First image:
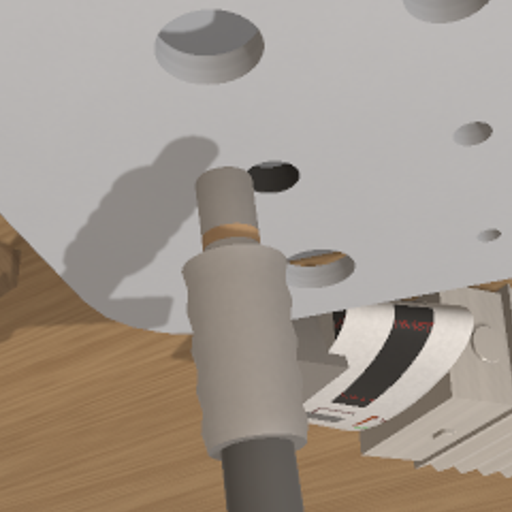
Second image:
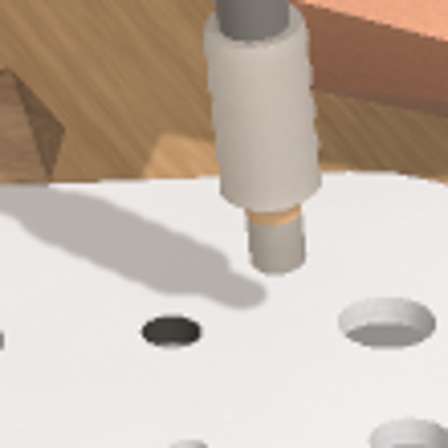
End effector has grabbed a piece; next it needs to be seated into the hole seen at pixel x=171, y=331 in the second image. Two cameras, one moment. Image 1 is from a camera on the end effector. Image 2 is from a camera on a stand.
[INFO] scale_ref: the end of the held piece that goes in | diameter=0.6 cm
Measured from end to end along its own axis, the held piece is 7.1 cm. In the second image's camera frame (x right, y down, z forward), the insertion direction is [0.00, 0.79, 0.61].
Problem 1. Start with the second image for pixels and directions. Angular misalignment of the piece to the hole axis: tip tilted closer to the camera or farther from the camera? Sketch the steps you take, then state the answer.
If it were straight, the piece would be seen about 59° from end-on
It's seen about 57° from end-on
Its back end leans 59 - 57 = 2° closer to the camera, so its tip points farther from the camera
So: farther

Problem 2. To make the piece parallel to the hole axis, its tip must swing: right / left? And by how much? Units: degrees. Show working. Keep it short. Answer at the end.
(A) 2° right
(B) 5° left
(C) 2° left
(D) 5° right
Tip at (278, 260)
20 mm back along its center line: (261, 97)
If it were straight, that would be at (280, 93)
The difference has a component of 18.7 px left
At about 9.67 px/mm, that's 18.7 / 9.67 = 1.9 mm
Its back end leans asin(1.9 / 20) = 5° that way, so its tip points right
So: B

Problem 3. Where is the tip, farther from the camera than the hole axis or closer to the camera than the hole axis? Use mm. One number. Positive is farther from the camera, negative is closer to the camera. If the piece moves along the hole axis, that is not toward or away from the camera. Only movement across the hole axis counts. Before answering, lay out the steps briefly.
The second image: tip at (278, 260), hole at (171, 331)
The first image: tip at (223, 180), hole at (271, 177)
Let g be the gap along the axis, d the offset away from the second image's camera, and s the offset to the right in the second image
s ≈ 11.3 mm
In the second image it looks 7.5 mm out along the axis: 0.85 g + 0.53 d - 0.01 s = 7.5
In the first image it looks -5.0 mm across the axis (right is positive): -0.99 d - 0.13 s = -5.0
Solving: g = 6.7 mm, d = 3.6 mm
So: 3.6

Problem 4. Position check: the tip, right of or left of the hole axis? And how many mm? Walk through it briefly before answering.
Tip at (278, 260), hole at (171, 331)
Gap along the axis ≈ 6.7 mm
Pushed straight in, it lands at (278, 313)
Its miss has a component of 106.3 px right
Scale that way ≈ 9.39 px/mm
Offset = 106.3 / 9.39 = 11.3 mm
So: right, 11.3 mm
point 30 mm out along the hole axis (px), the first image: (293, 423)
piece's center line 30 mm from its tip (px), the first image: (258, 459)
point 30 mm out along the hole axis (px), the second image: (170, 82)
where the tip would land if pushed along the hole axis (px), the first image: (219, 124)

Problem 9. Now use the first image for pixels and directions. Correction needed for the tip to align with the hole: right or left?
right

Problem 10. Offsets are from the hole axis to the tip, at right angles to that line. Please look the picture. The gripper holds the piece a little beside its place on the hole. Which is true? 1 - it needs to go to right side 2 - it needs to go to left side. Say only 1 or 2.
1

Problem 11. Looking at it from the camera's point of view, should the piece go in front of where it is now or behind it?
behind

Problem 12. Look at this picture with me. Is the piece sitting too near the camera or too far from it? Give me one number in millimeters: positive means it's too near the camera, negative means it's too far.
+10.7 mm
